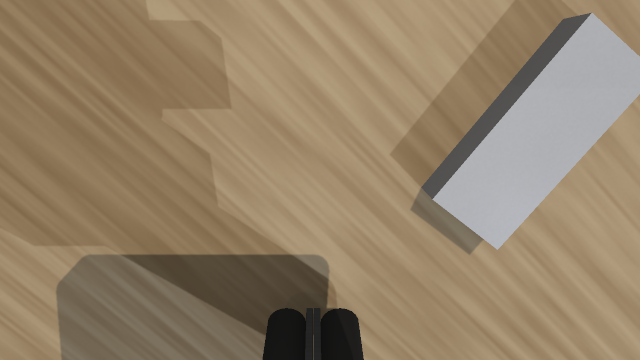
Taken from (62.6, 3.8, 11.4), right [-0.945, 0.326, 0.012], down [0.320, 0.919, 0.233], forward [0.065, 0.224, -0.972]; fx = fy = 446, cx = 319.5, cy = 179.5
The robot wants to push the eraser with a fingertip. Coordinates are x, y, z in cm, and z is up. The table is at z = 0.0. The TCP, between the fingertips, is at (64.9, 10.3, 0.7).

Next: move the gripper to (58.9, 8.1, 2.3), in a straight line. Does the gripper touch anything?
No

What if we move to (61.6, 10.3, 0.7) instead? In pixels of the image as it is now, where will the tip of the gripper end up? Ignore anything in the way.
(428, 297)

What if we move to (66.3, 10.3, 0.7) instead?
(264, 350)
